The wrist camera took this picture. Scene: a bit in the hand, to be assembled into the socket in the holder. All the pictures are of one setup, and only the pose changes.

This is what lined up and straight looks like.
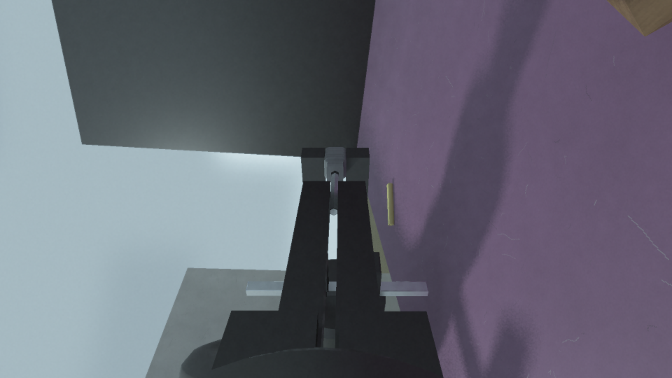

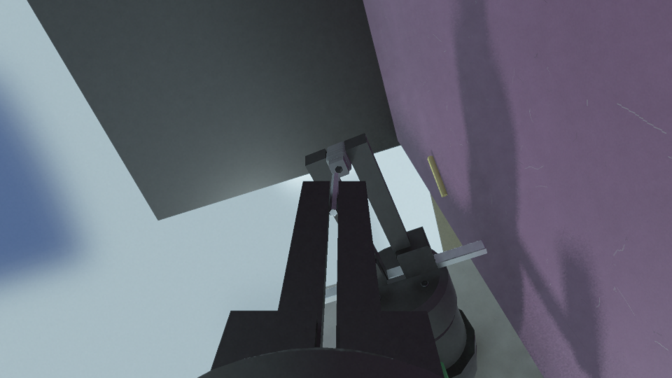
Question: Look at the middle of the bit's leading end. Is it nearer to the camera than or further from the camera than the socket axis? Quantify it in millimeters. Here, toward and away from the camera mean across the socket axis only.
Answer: nearer, 1 mm
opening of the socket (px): (338, 169)
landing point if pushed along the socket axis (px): (336, 168)
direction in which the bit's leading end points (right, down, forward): [0.03, -0.47, 0.88]

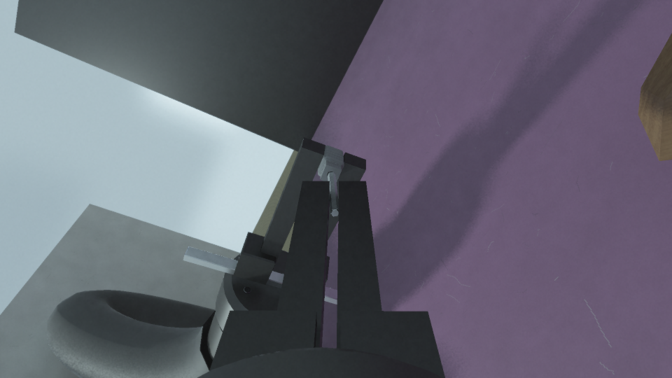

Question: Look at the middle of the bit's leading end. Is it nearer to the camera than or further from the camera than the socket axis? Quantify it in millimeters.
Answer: nearer, 1 mm
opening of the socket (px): (330, 175)
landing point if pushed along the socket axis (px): (331, 173)
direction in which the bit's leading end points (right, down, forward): [-0.05, -0.48, 0.87]

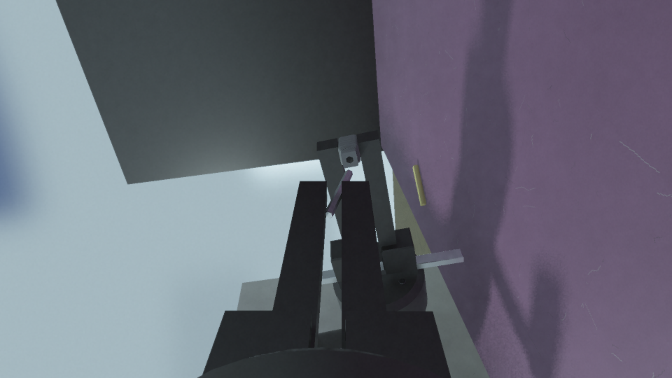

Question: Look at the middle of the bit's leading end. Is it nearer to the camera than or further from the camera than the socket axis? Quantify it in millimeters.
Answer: nearer, 3 mm
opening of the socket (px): (349, 159)
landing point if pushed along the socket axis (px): (348, 155)
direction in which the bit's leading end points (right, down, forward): [0.28, -0.54, 0.79]

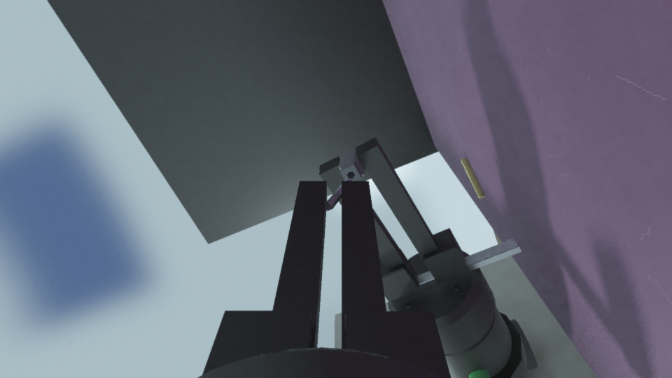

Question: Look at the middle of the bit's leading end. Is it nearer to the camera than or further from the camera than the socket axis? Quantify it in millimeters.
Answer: nearer, 1 mm
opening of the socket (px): (350, 175)
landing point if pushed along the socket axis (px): (349, 173)
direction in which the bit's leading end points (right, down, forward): [0.27, -0.33, 0.91]

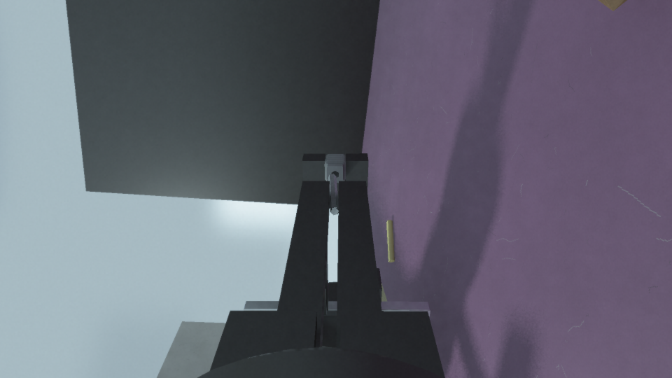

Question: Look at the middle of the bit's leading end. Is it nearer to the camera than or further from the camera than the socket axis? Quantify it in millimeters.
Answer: nearer, 1 mm
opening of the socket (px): (335, 174)
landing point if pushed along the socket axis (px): (332, 172)
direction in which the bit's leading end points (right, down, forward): [-0.04, -0.44, 0.90]

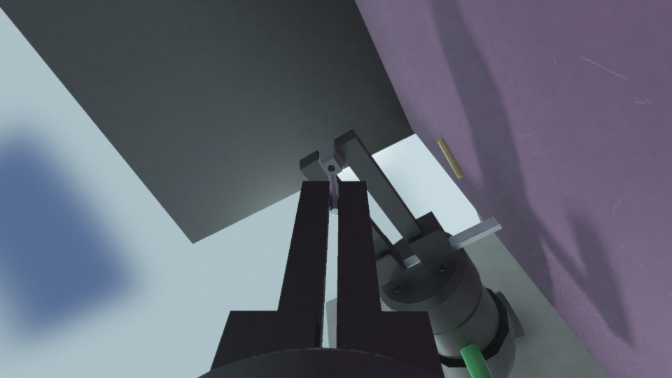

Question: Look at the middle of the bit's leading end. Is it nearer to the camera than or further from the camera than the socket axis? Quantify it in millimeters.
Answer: nearer, 1 mm
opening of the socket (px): (331, 168)
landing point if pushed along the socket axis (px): (332, 166)
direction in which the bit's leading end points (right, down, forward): [-0.04, -0.44, 0.90]

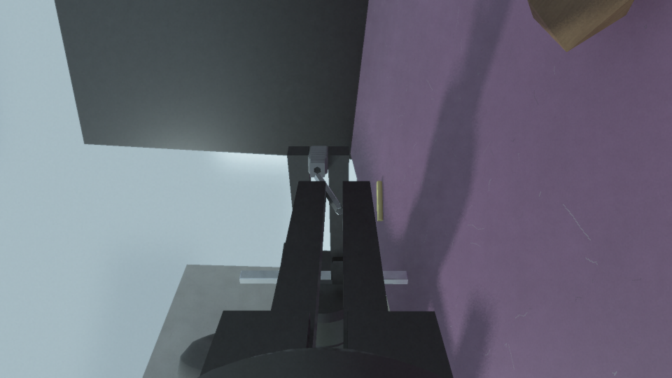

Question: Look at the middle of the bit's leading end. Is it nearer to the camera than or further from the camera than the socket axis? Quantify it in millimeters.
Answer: nearer, 8 mm
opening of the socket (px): (317, 170)
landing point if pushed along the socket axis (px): (320, 157)
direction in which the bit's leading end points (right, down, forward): [-0.30, -0.44, 0.85]
